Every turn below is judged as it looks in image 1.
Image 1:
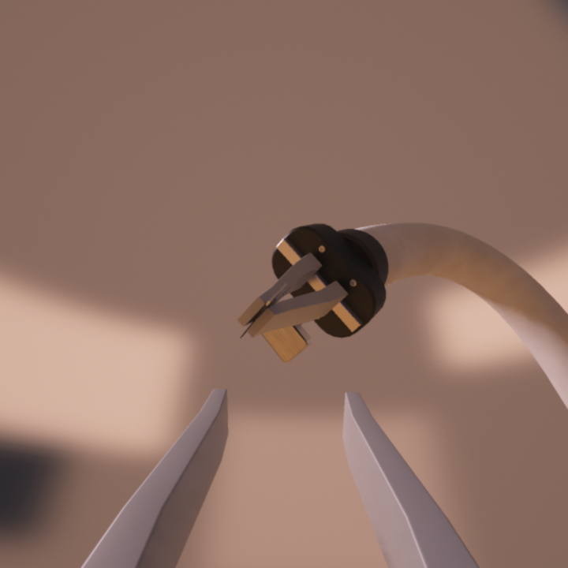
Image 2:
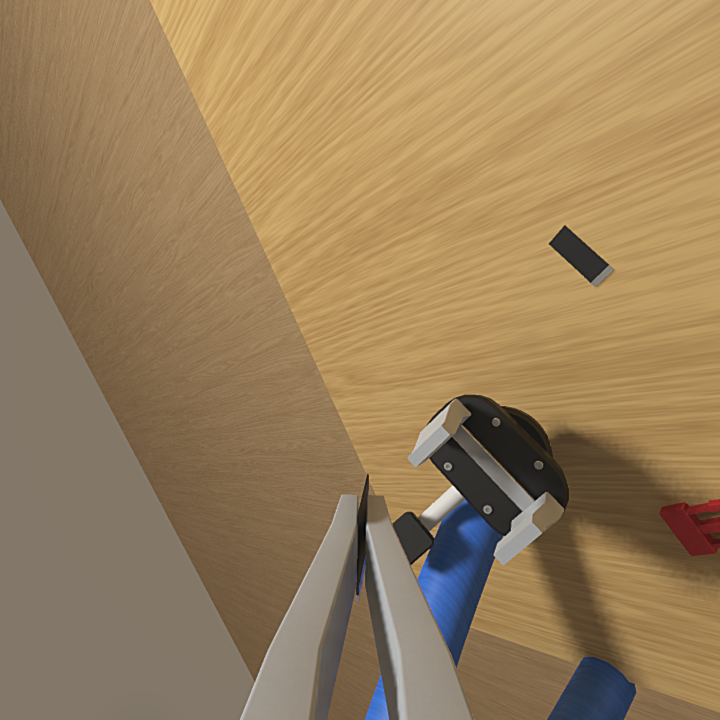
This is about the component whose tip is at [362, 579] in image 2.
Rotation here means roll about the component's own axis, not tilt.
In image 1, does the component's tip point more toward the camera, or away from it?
toward

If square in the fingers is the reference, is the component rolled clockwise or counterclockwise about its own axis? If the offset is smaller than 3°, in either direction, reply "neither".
counterclockwise
